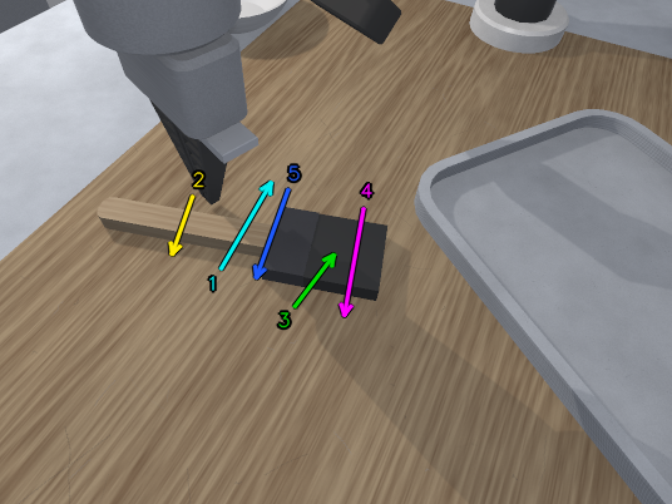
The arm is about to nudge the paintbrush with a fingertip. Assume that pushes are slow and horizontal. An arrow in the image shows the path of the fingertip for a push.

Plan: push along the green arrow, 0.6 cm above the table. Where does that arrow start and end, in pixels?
From (294, 306) to (334, 254)

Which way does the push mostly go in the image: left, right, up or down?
up

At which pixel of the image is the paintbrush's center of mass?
(268, 241)

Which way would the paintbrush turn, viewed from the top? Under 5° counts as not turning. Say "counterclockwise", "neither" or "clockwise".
counterclockwise
